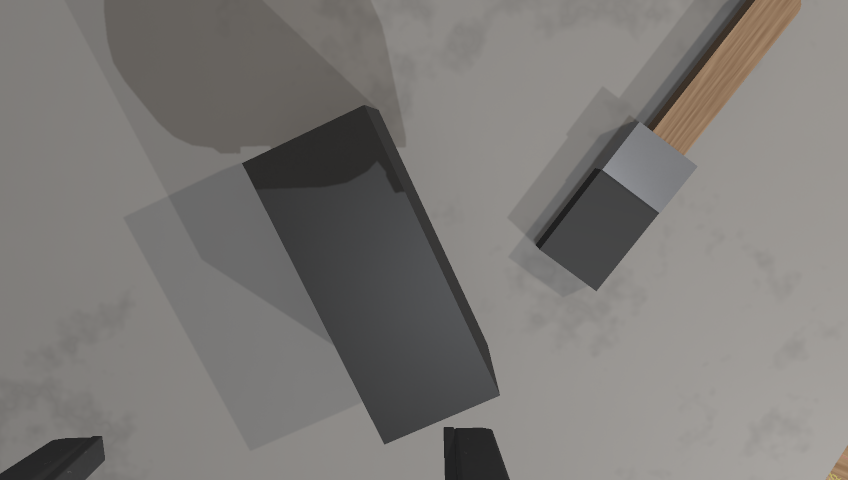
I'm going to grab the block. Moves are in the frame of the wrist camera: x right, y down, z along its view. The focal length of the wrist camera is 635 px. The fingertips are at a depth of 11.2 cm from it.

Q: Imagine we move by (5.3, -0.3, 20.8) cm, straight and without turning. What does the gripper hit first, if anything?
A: The block

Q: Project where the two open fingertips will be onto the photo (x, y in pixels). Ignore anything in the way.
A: (417, 307) and (536, 303)

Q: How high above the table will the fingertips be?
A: -1.2 cm
